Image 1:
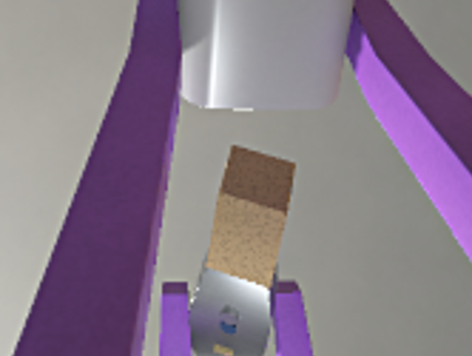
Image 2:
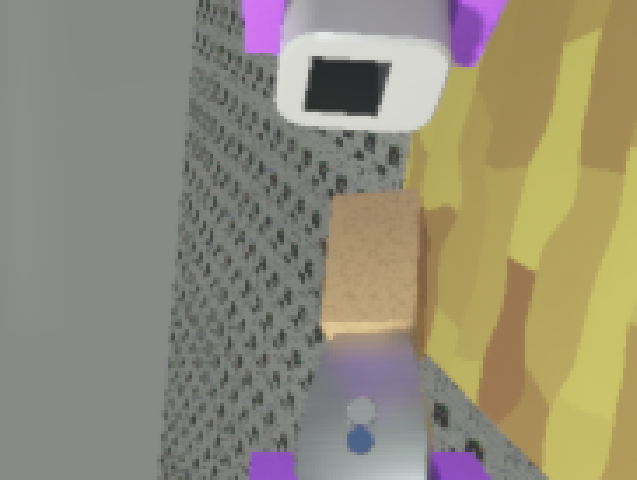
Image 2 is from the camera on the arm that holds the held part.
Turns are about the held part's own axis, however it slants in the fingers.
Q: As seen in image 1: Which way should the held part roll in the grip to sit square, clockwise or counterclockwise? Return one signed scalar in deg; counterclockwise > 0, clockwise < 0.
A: 17
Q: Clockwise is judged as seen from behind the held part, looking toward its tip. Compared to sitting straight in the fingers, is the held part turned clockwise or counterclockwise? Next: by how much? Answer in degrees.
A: Counterclockwise, 17°
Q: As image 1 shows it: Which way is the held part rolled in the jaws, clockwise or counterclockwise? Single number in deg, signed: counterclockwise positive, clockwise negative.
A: -17
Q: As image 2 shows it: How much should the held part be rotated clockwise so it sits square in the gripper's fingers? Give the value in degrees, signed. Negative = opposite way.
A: 17
